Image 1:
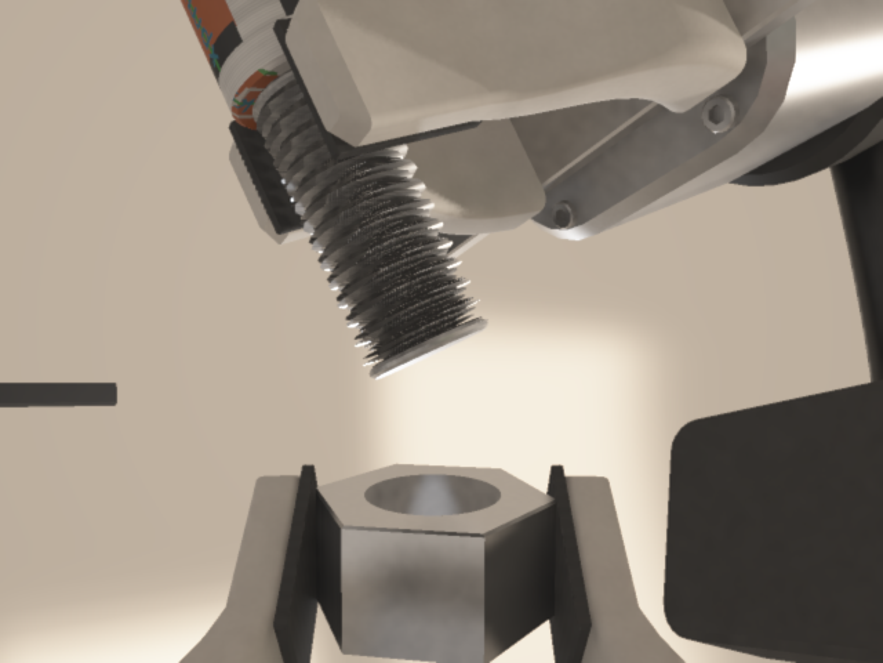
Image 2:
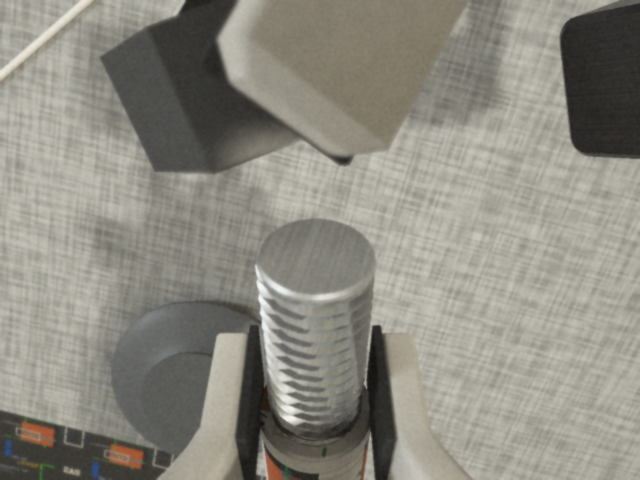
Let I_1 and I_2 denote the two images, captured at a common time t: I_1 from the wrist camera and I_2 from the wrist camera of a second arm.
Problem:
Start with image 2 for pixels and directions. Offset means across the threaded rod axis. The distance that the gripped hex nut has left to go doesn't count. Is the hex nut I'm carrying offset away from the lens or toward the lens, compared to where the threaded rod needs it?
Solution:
It's offset away from the lens.
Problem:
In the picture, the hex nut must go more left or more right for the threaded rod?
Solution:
More right
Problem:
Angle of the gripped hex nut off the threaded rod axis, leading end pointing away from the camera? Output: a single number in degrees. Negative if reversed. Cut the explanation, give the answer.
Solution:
-18
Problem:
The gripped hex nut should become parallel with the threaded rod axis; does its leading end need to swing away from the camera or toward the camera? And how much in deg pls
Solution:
away, 18°
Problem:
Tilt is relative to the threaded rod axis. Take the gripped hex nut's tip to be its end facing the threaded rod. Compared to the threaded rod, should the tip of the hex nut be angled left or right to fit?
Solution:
Left.
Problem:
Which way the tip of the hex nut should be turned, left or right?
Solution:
It should be turned to the left.
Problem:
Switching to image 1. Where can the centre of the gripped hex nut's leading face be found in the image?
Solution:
(432,493)
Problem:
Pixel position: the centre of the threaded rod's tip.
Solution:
(431,353)
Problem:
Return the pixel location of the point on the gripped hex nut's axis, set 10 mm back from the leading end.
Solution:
(432,574)
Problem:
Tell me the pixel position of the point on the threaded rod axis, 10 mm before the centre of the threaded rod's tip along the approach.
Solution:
(466,431)
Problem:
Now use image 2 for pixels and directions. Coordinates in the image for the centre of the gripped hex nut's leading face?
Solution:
(275,128)
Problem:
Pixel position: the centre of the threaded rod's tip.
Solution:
(315,253)
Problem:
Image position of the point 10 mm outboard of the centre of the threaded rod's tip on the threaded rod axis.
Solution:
(316,189)
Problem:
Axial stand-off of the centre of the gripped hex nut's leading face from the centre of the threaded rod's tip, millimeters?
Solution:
15.1 mm
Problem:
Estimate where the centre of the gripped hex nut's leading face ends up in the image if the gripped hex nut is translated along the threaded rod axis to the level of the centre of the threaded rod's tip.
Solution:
(280,228)
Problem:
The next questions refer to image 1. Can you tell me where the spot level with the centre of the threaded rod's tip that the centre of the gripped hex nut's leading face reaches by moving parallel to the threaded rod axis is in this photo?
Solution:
(380,377)
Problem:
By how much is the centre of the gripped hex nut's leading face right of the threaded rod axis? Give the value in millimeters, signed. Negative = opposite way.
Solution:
-6.7
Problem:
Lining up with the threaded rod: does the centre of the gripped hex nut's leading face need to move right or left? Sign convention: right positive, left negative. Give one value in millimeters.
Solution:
+6.7
